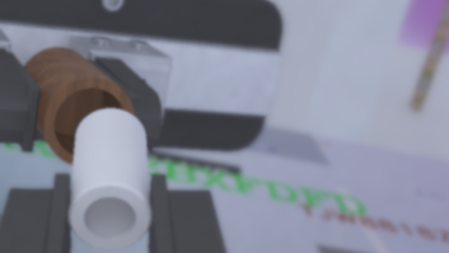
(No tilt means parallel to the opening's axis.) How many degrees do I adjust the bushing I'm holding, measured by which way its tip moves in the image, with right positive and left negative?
-16°
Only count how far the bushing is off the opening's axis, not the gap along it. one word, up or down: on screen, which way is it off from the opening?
up
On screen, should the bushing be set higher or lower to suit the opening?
lower
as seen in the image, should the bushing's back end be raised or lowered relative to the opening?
it should be raised.
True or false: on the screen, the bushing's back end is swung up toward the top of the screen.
False
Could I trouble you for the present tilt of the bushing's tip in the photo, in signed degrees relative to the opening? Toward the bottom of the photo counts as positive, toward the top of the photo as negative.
-12°
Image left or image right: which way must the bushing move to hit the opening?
Image right
